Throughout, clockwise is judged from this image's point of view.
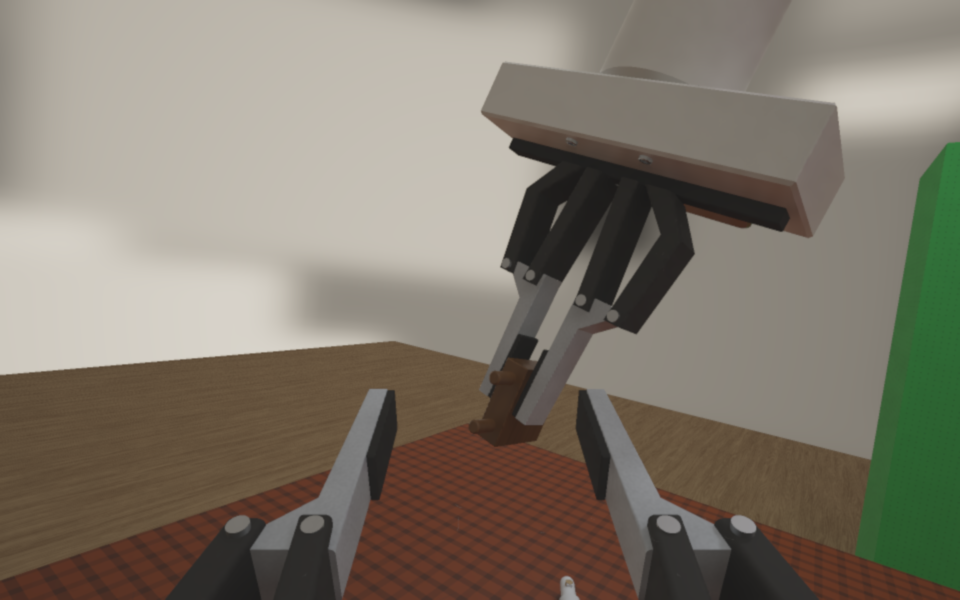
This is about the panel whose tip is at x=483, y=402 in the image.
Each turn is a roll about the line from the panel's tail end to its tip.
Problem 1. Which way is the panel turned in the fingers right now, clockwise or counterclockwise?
counterclockwise
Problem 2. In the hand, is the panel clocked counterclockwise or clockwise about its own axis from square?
counterclockwise
